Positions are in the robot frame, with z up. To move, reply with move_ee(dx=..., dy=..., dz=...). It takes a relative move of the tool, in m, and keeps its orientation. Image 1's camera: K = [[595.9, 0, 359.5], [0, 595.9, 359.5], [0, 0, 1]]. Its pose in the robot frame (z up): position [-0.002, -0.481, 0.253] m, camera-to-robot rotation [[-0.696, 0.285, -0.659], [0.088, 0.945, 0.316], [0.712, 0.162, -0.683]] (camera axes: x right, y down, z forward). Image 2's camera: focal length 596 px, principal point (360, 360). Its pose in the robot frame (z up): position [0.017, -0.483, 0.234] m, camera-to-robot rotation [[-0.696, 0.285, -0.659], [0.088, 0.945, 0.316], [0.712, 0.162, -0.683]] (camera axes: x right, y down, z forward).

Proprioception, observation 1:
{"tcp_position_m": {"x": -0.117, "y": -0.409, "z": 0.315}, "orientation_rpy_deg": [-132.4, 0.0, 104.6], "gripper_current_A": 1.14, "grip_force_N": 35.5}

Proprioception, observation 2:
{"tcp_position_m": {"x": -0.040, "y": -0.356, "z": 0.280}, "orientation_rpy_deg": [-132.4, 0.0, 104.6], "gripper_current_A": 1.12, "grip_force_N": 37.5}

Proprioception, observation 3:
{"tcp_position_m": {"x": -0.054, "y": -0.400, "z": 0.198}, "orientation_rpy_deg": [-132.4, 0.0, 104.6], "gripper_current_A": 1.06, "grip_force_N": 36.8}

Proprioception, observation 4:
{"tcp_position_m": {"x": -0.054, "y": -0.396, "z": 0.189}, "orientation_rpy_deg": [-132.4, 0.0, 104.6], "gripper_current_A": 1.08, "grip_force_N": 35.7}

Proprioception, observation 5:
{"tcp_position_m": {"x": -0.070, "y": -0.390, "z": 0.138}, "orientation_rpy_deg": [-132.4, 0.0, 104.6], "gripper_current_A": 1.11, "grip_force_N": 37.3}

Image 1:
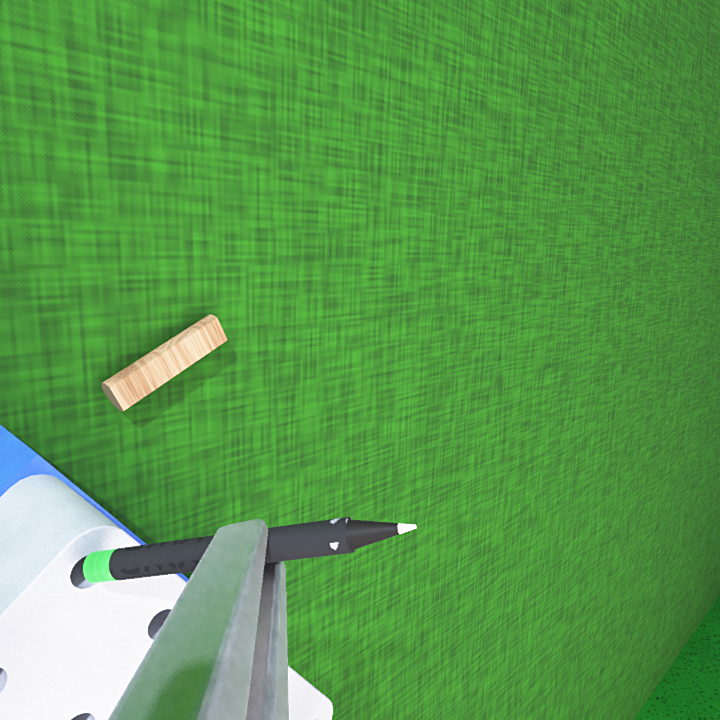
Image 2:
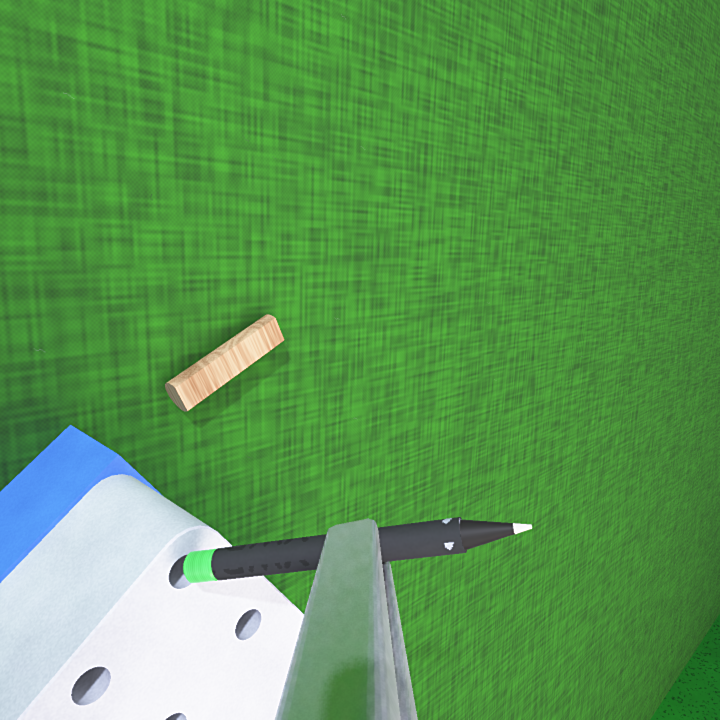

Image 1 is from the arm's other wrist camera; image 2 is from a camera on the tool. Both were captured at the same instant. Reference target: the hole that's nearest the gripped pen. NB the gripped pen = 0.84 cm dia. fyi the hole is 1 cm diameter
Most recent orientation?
[-132.4, 0.0, 104.6]
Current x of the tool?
-0.070
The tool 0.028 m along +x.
move_ee(dx=0.028, dy=0.000, dz=0.000)
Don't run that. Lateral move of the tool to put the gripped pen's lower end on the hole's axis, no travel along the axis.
move_ee(dx=0.000, dy=0.003, dz=0.000)
